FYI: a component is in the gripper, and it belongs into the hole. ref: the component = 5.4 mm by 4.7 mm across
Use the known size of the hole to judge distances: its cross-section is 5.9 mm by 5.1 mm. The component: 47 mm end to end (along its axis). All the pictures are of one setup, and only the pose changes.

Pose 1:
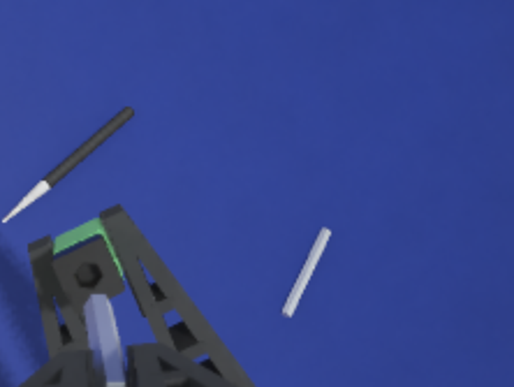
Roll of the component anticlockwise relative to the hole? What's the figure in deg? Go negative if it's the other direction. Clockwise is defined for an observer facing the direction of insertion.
+2
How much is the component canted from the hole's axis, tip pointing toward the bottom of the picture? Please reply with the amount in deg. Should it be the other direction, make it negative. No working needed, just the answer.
-2
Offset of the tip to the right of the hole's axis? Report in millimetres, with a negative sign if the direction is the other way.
+1.5

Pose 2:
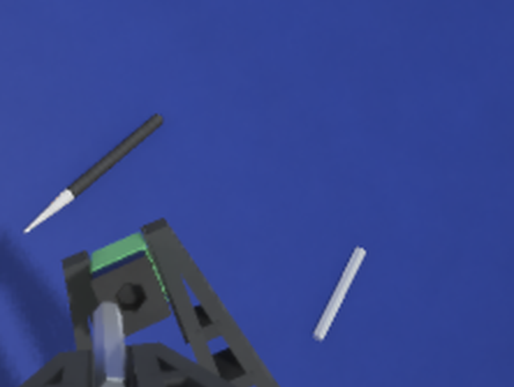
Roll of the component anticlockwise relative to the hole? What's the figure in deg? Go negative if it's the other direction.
-2
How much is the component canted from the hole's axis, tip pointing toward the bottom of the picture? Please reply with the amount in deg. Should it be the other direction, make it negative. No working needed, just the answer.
0
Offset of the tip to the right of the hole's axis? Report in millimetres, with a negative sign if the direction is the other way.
-4.7

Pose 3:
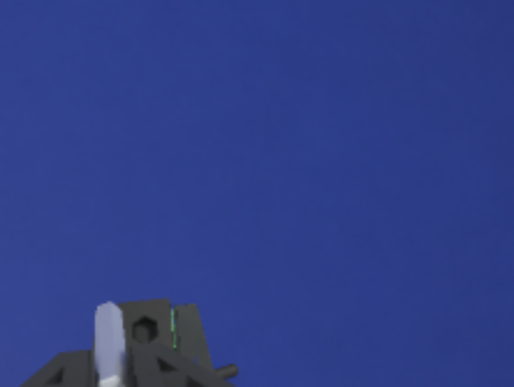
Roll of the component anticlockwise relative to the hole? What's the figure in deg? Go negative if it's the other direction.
-16
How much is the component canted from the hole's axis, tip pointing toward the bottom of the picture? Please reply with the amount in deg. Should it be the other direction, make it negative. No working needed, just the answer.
-22
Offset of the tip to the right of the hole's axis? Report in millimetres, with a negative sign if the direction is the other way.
-5.5

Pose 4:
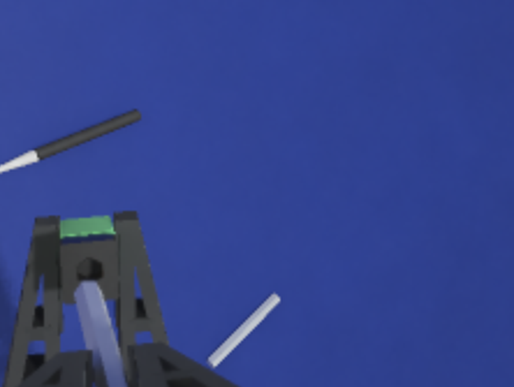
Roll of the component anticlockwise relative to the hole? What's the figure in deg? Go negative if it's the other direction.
+23
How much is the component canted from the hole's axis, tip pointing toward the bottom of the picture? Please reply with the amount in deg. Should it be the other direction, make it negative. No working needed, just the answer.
-6
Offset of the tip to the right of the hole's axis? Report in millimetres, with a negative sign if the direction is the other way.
-0.9

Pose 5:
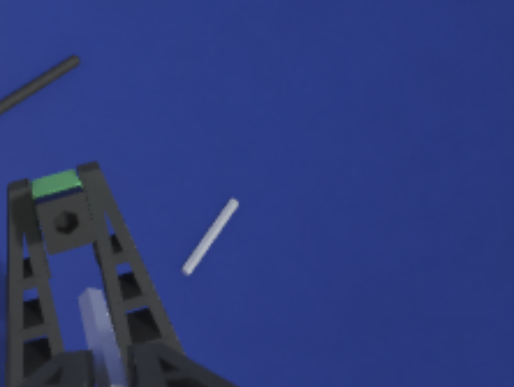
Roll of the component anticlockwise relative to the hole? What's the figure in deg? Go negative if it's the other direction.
+4
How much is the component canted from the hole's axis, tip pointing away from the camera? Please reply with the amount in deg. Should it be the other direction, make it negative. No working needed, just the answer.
+1

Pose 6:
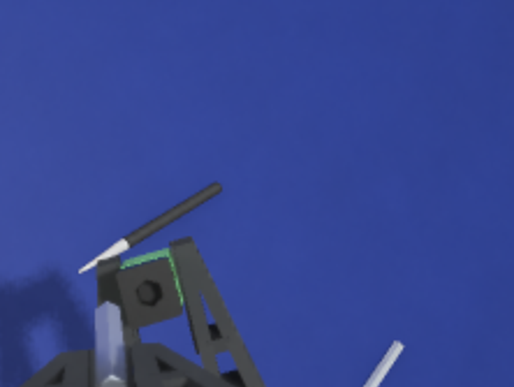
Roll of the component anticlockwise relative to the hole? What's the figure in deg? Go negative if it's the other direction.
-12
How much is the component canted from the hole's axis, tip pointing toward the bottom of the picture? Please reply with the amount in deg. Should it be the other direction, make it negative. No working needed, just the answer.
-6
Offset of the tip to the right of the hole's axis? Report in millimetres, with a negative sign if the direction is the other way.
-7.2

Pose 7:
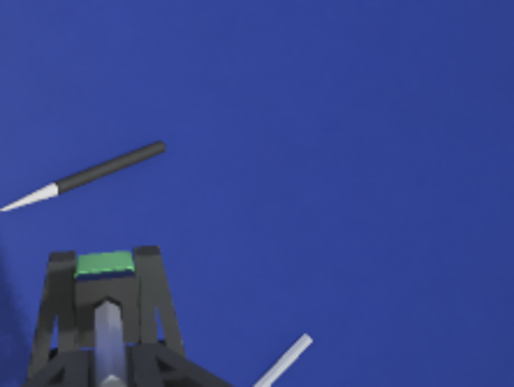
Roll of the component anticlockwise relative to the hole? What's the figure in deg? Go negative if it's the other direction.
0
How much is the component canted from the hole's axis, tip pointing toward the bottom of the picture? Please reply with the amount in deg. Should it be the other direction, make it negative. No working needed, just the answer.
0
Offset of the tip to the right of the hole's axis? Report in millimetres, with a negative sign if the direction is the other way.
0.0

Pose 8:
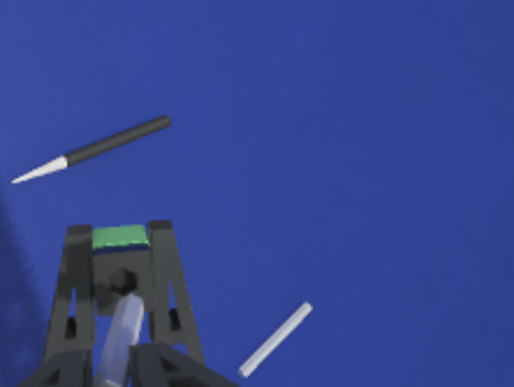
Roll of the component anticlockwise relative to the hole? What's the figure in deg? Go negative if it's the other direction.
+1
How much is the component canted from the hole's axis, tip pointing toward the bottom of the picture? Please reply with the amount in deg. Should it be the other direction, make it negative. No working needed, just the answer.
-1
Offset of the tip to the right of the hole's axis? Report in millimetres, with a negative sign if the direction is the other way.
+0.9
